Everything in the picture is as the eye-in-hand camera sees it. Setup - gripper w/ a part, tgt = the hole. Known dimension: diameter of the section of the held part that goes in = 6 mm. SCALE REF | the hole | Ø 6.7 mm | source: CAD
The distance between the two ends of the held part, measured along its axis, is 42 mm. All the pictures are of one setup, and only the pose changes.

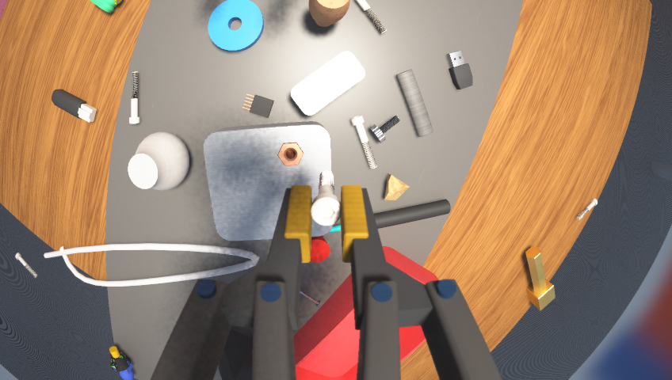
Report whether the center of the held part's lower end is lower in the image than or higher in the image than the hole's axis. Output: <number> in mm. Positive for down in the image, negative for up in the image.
-3
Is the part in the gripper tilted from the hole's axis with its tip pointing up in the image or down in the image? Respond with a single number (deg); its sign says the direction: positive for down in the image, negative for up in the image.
0
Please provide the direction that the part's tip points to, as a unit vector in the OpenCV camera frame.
[0.00, -0.29, 0.96]

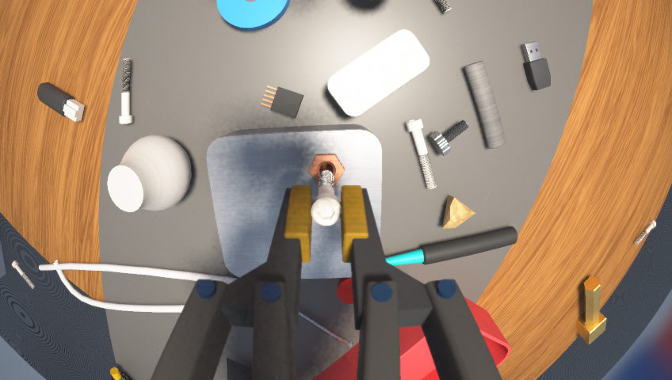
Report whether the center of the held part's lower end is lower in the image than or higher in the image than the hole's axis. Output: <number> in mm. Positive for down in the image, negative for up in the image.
0
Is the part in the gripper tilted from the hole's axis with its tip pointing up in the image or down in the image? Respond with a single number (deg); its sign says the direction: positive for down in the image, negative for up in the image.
0
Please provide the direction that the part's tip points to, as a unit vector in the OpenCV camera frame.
[0.00, -0.29, 0.96]

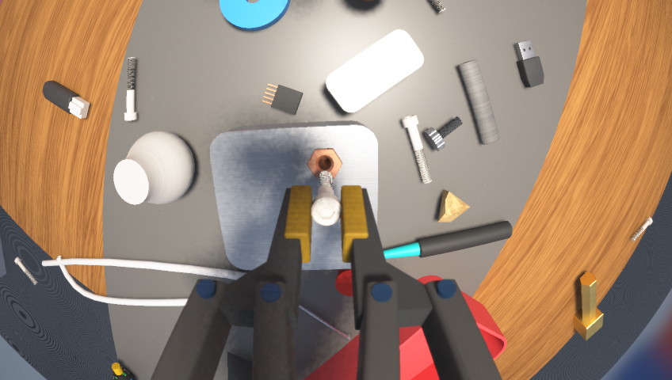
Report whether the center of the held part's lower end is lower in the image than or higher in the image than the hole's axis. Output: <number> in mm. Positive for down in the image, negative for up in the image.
2
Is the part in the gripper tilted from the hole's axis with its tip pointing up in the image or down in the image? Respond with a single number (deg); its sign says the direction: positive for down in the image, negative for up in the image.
1
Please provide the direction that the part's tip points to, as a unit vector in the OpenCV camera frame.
[-0.01, -0.28, 0.96]

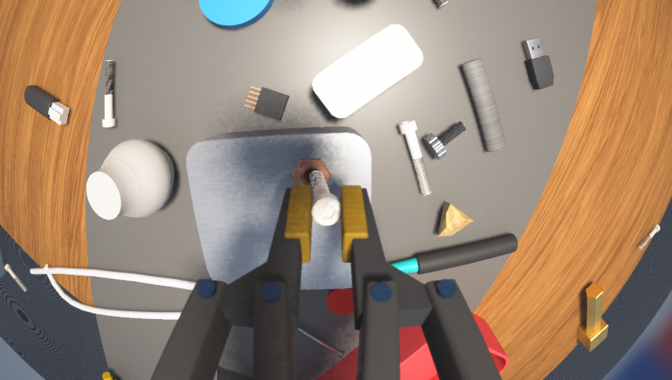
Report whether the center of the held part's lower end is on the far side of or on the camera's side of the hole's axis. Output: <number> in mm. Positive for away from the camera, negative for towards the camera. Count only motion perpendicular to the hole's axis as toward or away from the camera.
-1
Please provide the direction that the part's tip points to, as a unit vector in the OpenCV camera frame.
[-0.11, -0.29, 0.95]

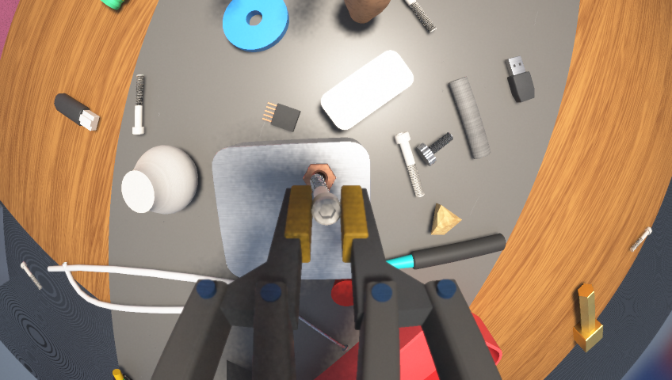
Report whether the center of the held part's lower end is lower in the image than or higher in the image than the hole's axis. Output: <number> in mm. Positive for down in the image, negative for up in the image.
-5
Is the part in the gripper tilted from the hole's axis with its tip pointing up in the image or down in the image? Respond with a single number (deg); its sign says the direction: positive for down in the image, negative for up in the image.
-1
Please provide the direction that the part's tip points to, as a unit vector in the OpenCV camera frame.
[-0.11, -0.24, 0.97]

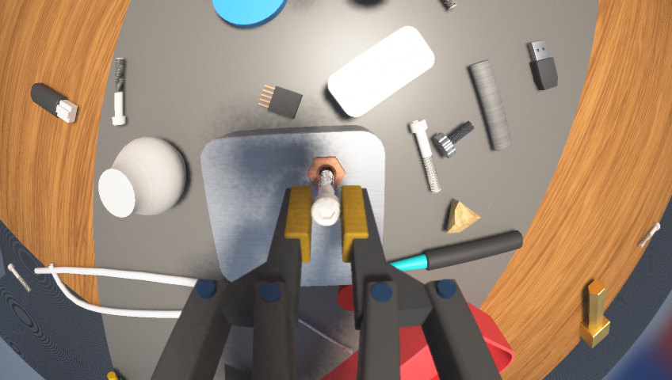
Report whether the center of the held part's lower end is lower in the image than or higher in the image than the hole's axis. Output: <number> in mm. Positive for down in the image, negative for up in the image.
0
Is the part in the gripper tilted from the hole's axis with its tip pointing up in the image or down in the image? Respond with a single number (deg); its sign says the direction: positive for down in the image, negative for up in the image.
0
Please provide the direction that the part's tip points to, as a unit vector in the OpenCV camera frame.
[0.00, -0.29, 0.96]

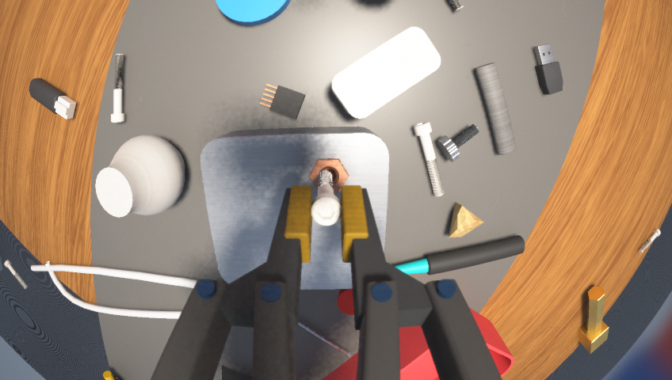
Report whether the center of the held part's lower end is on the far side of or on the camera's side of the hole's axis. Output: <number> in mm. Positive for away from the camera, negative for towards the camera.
0
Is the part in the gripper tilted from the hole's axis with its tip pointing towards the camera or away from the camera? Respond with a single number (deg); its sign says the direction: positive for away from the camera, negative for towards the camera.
0
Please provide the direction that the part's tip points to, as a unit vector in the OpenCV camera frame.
[-0.01, -0.29, 0.96]

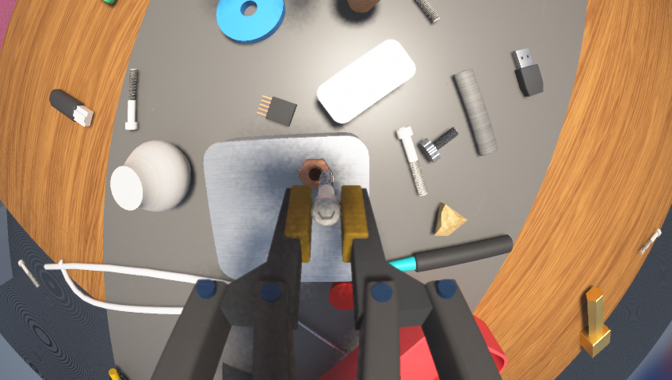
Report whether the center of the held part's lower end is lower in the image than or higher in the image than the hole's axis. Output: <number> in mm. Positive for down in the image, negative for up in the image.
-3
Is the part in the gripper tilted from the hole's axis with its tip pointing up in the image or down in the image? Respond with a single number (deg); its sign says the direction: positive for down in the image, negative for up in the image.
-3
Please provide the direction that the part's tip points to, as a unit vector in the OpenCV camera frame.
[0.00, -0.29, 0.96]
